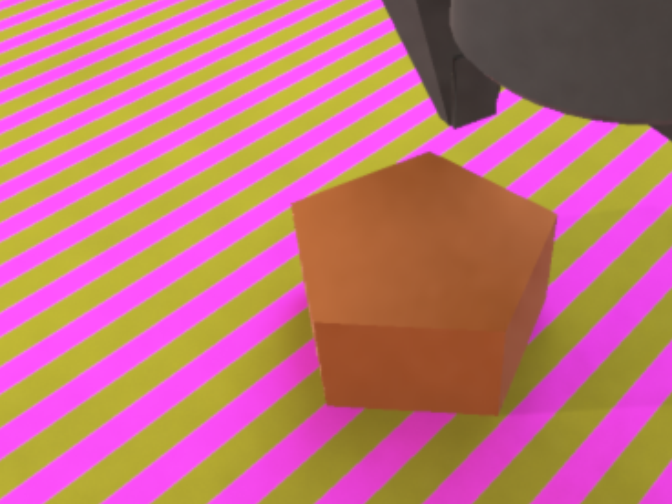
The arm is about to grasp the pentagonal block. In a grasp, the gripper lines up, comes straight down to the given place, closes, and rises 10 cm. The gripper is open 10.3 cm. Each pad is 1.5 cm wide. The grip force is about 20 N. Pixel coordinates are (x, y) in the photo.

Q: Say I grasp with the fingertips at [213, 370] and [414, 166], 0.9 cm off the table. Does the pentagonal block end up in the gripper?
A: No
